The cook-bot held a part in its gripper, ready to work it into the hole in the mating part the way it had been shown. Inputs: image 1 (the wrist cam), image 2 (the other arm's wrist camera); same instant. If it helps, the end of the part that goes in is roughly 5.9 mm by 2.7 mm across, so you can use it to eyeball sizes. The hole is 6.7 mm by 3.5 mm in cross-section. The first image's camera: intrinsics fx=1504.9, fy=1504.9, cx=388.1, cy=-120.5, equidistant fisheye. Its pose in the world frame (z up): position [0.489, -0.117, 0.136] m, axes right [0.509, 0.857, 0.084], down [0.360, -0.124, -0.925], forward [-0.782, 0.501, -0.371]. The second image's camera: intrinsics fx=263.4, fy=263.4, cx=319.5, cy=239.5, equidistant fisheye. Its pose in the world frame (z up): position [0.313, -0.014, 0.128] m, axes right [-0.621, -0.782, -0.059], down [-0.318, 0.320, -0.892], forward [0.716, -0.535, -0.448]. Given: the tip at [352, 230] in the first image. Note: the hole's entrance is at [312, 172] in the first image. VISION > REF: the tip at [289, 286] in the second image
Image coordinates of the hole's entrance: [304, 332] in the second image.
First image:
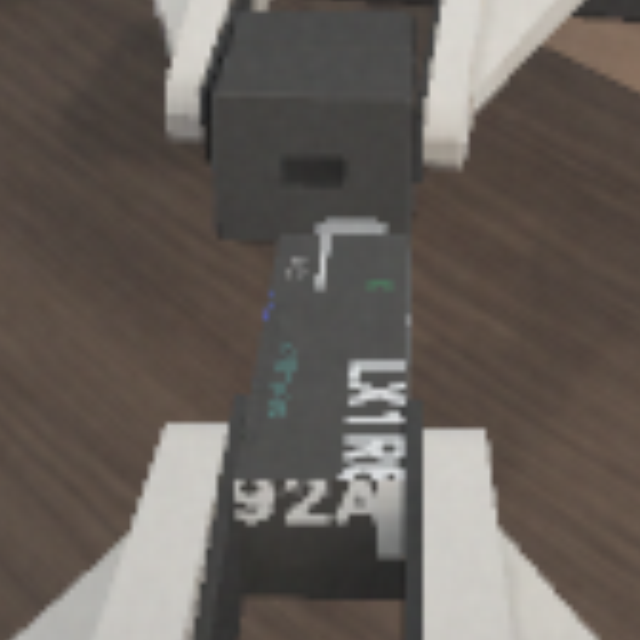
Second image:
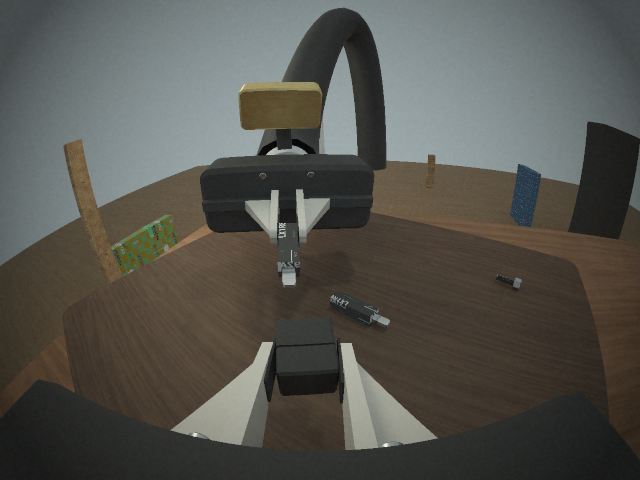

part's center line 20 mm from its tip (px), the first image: [340, 341]
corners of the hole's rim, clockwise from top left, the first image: [279, 156], [344, 157], [345, 188], [280, 186]
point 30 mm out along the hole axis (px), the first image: [286, 333]
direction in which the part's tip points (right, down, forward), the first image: [0.02, -0.21, 0.98]
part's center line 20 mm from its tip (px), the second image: [288, 257]
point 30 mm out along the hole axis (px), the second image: [300, 283]
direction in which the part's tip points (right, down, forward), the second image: [0.11, 0.59, -0.80]
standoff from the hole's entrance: 22 mm
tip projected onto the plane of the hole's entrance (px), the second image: [290, 324]
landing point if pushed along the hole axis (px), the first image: [362, 123]
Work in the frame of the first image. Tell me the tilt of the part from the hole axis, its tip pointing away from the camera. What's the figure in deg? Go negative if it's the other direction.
4
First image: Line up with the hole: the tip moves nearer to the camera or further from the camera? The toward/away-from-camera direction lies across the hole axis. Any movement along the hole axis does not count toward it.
further
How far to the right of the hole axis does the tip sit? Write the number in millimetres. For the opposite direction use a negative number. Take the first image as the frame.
4
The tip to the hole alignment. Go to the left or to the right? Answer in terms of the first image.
left
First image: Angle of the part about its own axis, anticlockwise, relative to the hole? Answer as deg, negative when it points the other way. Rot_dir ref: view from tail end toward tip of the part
1
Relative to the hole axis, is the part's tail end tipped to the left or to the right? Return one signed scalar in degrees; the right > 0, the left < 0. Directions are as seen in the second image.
0
